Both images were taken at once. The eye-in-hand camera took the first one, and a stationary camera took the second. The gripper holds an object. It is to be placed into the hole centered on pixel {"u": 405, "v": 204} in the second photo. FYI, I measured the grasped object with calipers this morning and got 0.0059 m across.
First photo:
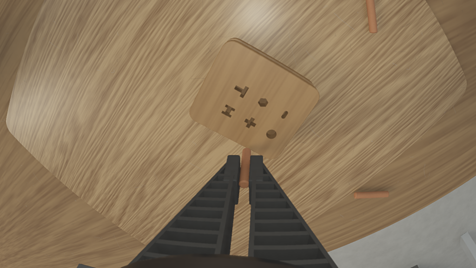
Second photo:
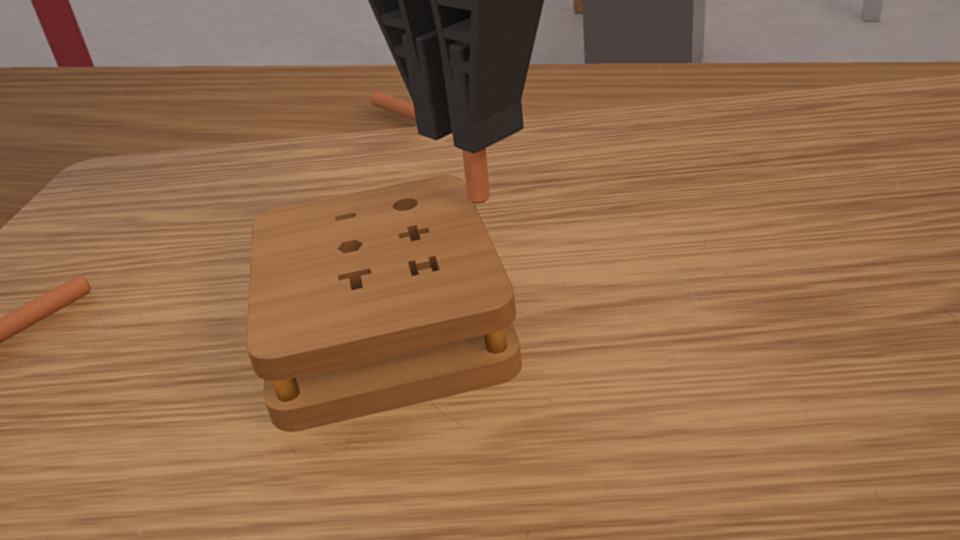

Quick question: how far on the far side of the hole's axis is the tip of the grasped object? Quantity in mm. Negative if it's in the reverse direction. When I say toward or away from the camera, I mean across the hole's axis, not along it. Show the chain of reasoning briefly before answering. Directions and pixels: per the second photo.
The second photo: leading end at [478, 199], hole at [405, 204]
The first photo: leading end at [246, 150], hole at [271, 134]
Let g be the gap along the axis, d the offset away from the second photo's camera, and s the offset to the right in the second photo
s ≈ 19.2 mm
In the second photo it looks -2.1 mm out along the axis: 0.89 g + 0.46 d - 0.02 s = -2.1
In the first photo it looks -17.5 mm across the axis (right is positive): 0.73 d - 0.68 s = -17.5
Solving: g = 1.2 mm, d = -6.1 mm
Answer: -6.1
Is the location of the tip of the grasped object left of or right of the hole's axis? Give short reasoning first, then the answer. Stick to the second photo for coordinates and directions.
Leading end at [478, 199], hole at [405, 204]
Gap along the axis ≈ 1.3 mm
Pushed straight in, it lands at [479, 203]
Its miss has a component of 73.3 px right
Scale that way ≈ 3.81 px/mm
Offset = 73.3 / 3.81 = 19.2 mm
Answer: right
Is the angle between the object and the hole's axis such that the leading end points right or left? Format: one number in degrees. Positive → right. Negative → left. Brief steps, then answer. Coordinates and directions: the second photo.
Leading end at [478, 199]
10 mm back along its center line: [475, 164]
If it were straight, that would be at [474, 164]
The difference has a component of 1.3 px right
At about 3.96 px/mm, that's 1.3 / 3.96 = 0.3 mm
Its rear end leans asin(0.3 / 10) = 2° that way, so its leading end points left
Answer: -2
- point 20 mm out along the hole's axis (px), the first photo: [272, 149]
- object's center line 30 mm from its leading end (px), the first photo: [244, 179]
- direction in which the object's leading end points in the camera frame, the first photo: [0.07, -0.49, 0.87]
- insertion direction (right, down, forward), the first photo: [0.08, -0.45, 0.89]
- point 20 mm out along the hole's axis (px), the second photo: [392, 134]
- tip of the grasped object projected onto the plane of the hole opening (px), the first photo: [246, 149]
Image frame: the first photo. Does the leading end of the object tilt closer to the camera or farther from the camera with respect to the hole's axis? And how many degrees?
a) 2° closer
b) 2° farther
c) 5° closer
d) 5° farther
a
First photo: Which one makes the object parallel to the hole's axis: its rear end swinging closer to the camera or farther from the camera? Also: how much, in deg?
closer, 2°
